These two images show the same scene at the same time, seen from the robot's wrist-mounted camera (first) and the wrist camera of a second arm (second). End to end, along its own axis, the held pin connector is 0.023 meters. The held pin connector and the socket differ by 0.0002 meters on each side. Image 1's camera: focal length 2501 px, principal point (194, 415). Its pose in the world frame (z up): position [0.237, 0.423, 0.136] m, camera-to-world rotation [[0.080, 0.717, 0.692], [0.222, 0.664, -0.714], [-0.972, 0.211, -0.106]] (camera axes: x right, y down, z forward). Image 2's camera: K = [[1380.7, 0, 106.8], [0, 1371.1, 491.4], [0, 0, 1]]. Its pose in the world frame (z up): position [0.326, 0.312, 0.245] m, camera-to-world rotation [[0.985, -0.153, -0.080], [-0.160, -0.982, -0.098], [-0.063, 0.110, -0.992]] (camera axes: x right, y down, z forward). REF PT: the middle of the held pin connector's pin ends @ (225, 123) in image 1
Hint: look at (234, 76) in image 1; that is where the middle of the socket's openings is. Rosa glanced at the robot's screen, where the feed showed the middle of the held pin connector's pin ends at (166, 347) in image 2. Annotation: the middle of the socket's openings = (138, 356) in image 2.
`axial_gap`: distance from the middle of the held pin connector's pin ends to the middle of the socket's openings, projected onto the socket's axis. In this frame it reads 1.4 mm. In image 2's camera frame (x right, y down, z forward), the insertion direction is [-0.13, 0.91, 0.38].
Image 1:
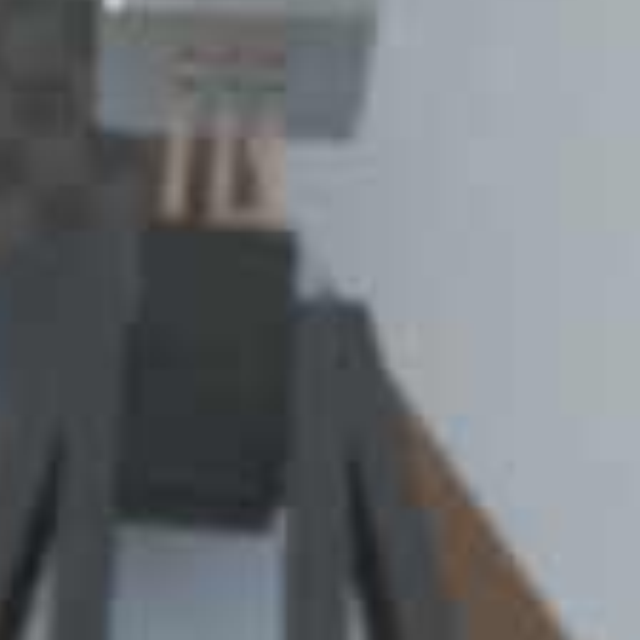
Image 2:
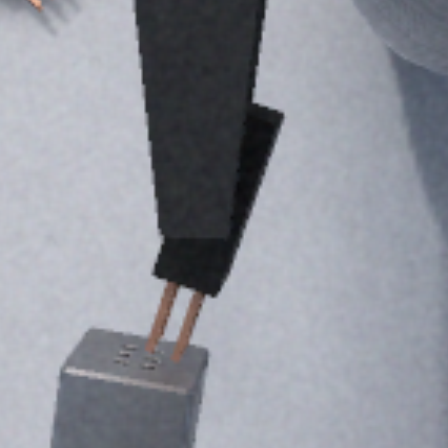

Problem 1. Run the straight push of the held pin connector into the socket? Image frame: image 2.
No. Tilt the held pin connector's back end 9° left and 2° to the far side, pivoting on its tip. Roll it 2° counterclockwise, as seen from its back end. Move the held pin connector 2 mm left and 1 mm to the far side. Then push it straight in.

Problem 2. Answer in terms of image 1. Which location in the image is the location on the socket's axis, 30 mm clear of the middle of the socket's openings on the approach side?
(218, 571)

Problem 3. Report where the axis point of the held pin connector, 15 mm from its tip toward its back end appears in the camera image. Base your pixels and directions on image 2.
(218, 194)

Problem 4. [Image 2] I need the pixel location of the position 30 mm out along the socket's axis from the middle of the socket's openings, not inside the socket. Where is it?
(188, 23)

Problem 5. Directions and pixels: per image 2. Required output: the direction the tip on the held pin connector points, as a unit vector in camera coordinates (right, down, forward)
[-0.29, 0.86, 0.42]

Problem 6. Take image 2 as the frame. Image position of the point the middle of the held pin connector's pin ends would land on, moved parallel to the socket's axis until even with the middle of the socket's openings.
(164, 362)

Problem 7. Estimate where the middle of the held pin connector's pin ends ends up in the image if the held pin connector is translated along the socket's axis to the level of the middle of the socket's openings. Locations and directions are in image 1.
(226, 102)

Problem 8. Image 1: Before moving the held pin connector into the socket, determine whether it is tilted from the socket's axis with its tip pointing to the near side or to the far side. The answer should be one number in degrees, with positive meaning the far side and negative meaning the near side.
-9
